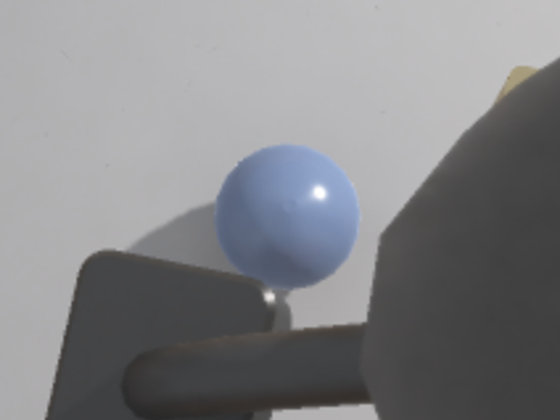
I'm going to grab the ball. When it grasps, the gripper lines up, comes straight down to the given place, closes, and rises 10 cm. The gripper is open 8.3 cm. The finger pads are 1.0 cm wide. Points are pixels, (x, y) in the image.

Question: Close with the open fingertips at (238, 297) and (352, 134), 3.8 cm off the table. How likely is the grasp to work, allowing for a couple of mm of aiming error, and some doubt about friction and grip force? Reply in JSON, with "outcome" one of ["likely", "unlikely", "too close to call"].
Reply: {"outcome": "likely"}
